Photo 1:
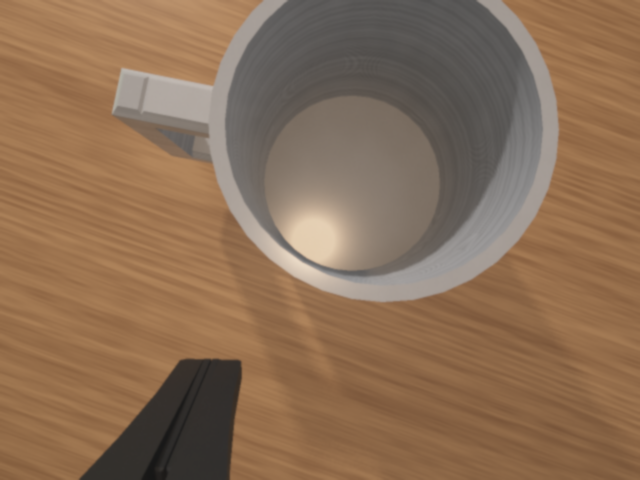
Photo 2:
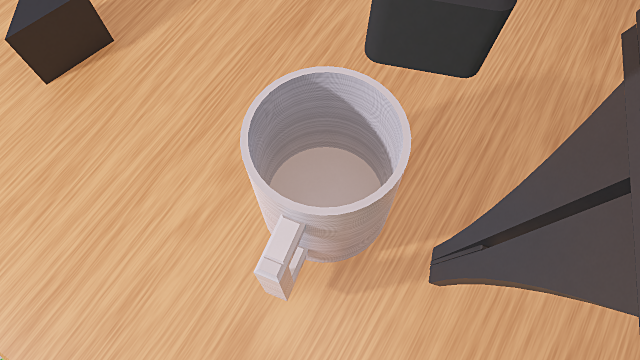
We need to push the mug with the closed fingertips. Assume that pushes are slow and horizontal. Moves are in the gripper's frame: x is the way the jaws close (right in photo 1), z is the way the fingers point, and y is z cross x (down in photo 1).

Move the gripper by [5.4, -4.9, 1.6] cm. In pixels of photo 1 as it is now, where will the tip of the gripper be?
[414, 180]

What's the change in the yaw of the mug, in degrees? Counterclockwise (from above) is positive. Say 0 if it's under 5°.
41
